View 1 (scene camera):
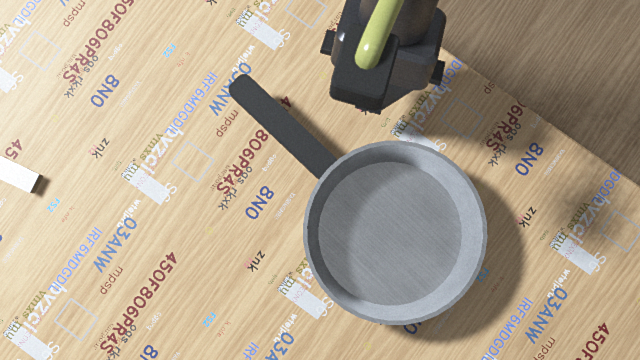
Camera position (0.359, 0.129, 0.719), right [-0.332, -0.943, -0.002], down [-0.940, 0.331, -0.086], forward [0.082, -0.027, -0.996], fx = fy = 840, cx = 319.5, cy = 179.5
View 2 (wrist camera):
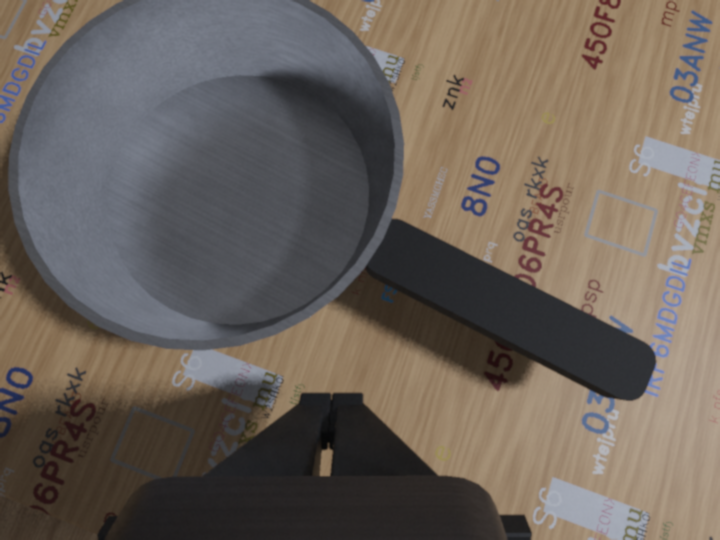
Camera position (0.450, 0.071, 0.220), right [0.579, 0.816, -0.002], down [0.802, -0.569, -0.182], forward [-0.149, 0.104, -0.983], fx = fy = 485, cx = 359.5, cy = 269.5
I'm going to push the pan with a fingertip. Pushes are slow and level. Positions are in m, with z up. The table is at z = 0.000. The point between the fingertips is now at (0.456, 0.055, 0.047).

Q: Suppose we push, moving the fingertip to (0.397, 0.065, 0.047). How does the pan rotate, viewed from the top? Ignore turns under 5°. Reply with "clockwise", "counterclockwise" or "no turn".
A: no turn

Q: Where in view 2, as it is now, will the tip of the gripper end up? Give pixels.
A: (263, 248)

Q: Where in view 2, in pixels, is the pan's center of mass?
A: (244, 189)

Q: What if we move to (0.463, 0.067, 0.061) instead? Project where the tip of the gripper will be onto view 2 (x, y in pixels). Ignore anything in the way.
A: (376, 400)

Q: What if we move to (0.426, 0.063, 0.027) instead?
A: (310, 321)
